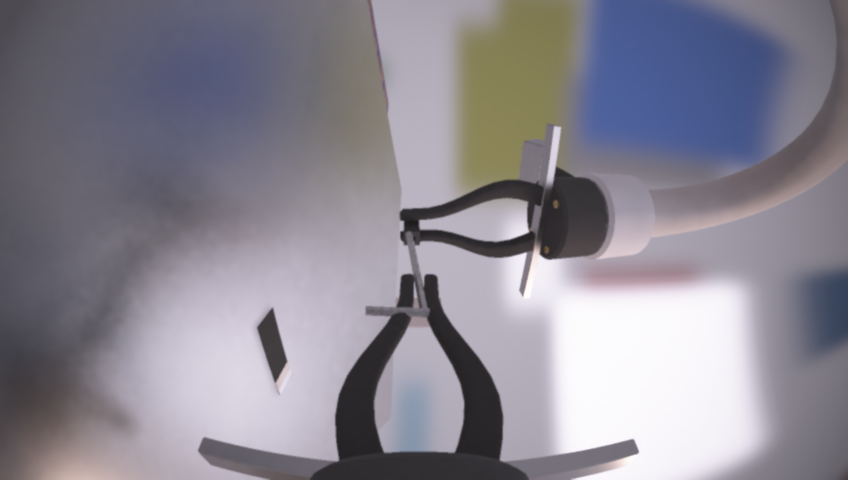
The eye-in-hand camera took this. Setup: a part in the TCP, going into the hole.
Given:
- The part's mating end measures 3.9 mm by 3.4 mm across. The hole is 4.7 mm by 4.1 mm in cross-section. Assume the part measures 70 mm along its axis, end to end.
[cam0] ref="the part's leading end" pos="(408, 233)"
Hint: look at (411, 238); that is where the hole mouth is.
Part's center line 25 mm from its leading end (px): (413, 256)
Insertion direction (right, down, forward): [-0.04, -0.49, 0.87]
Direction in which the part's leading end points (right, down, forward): [-0.13, -0.48, 0.87]
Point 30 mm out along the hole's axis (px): (412, 267)
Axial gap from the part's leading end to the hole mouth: 0.7 mm
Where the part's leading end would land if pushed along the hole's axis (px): (408, 233)
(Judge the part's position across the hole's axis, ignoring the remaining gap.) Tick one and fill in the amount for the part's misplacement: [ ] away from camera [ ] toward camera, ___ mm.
Toward camera, 3.7 mm
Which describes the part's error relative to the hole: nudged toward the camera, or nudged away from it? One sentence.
It's nudged toward the camera.
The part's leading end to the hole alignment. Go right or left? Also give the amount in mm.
1.6 mm right
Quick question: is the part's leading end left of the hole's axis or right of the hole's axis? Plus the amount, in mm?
1.6 mm left
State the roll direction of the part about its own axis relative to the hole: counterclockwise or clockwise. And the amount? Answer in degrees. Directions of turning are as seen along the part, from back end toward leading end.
Hard to tell from this view: somewhere between 31° clockwise and 10° counterclockwise. I'd look again from closer, or from another side.
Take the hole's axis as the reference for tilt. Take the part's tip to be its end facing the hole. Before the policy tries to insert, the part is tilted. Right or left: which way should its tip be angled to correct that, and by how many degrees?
Right, 5 degrees
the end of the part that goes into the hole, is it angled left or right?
left
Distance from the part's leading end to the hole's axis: 4.1 mm
